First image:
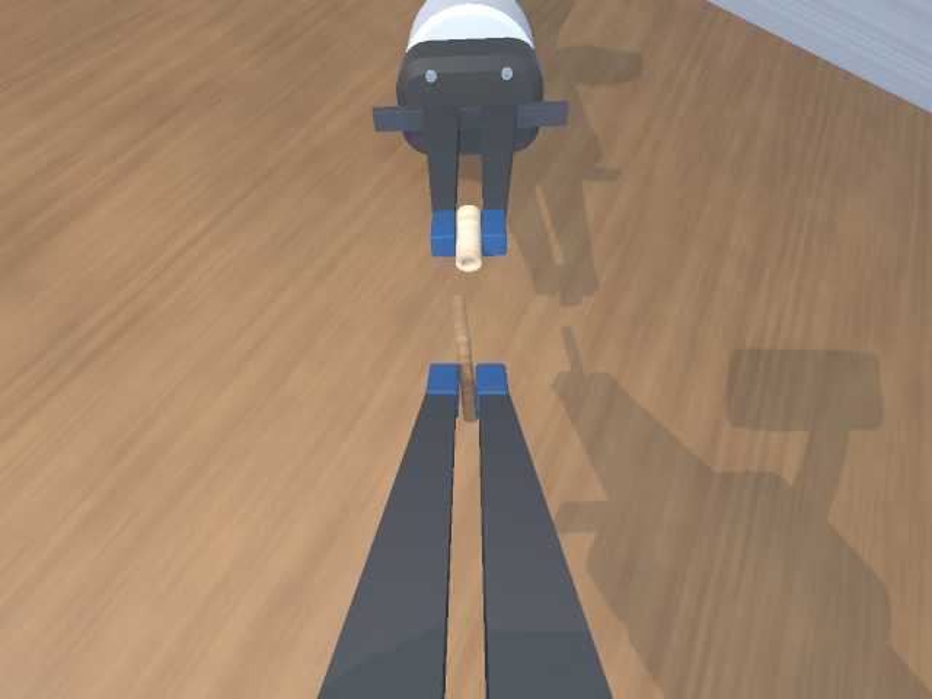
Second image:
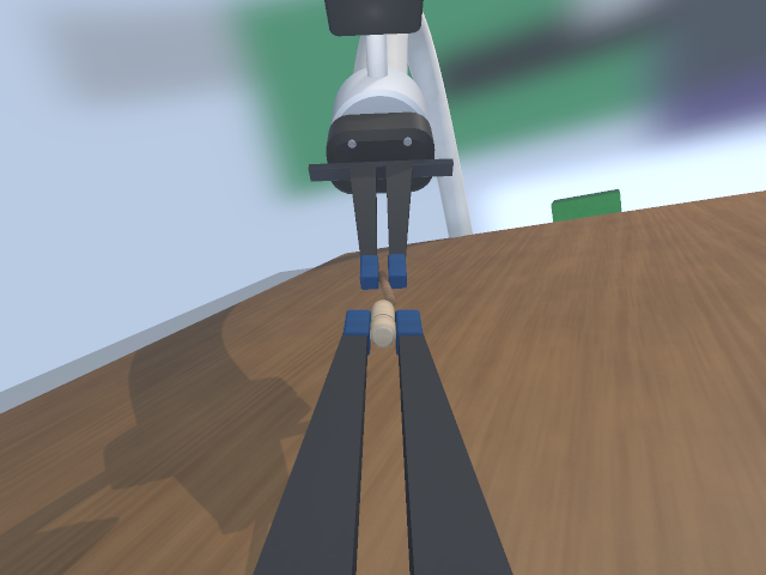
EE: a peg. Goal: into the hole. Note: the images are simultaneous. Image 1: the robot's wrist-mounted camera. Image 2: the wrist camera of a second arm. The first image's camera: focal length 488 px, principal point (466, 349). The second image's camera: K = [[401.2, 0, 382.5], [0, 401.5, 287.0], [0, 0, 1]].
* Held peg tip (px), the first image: (458, 297)
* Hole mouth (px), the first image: (468, 263)
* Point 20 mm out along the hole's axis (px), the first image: (468, 312)
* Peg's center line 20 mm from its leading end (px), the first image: (464, 350)
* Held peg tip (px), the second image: (390, 303)
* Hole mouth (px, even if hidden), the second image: (383, 310)
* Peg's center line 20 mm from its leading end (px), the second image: (386, 288)
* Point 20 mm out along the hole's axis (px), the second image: (383, 293)
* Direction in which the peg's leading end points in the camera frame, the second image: [0.09, 0.30, -0.95]
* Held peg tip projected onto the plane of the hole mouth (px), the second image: (391, 314)
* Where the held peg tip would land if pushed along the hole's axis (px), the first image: (459, 266)
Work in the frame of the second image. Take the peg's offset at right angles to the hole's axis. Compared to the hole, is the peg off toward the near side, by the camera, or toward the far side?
Toward the far side, 1.8 mm.
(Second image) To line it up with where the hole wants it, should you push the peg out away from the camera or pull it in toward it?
Pull in
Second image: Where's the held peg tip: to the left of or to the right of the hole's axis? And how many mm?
Right, 3.2 mm
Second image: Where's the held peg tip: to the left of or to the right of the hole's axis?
Right
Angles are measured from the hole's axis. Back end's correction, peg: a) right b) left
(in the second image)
a
